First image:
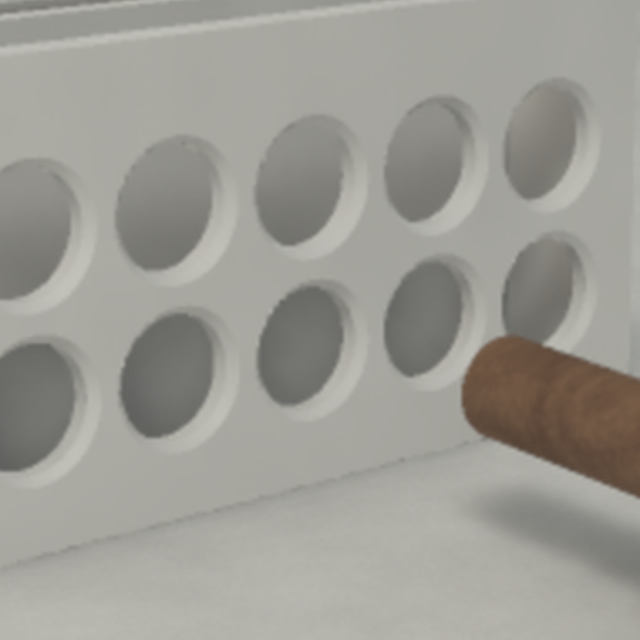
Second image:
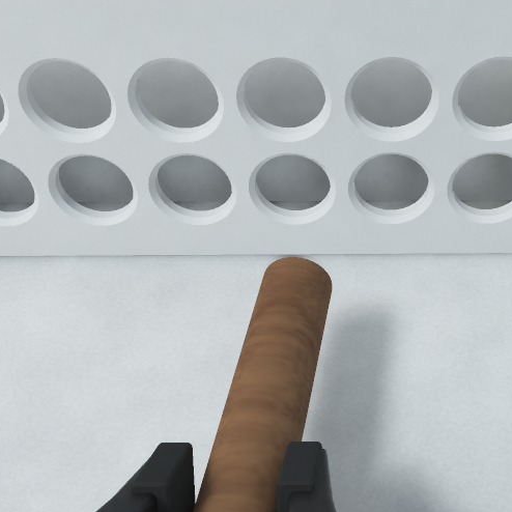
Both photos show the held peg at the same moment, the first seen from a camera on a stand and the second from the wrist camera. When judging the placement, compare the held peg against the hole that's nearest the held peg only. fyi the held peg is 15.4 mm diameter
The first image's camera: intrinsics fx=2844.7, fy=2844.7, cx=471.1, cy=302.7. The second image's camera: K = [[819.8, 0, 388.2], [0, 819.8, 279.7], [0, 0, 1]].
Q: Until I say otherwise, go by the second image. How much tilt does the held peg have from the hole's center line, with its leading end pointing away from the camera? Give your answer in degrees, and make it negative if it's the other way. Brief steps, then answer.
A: If it were straight, the held peg would be seen about 42° from end-on
It's seen about 43° from end-on
Its tail end leans 43 - 42 = 1° further from the camera, so its leading end points nearer to the camera
=> -1
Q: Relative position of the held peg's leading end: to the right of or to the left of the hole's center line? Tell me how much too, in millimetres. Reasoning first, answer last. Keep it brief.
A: Leading end at (298, 280), hole at (292, 190)
Gap along the axis ≈ 36.6 mm
Pushed straight in, it lands at (308, 185)
Its miss has a component of 16.0 px to the right
Scale that way ≈ 3.94 px/mm
Offset = 16.0 / 3.94 = 4.1 mm
=> right, 4.1 mm
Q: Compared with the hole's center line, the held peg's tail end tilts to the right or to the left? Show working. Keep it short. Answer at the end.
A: Leading end at (298, 280)
50 mm back along its center line: (251, 468)
If it were straight, that would be at (278, 467)
The difference has a component of 26.4 px to the left
At about 5.72 px/mm, that's 26.4 / 5.72 = 4.6 mm
Its tail end leans asin(4.6 / 50) = 5° that way, so its leading end points to the right
=> left
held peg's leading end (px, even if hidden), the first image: (498, 385)
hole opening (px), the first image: (313, 350)
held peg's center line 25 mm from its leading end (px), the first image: (609, 426)
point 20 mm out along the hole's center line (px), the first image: (399, 376)
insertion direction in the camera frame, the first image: [-0.68, -0.19, 0.71]
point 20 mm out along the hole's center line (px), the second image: (285, 238)
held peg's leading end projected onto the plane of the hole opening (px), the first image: (334, 336)
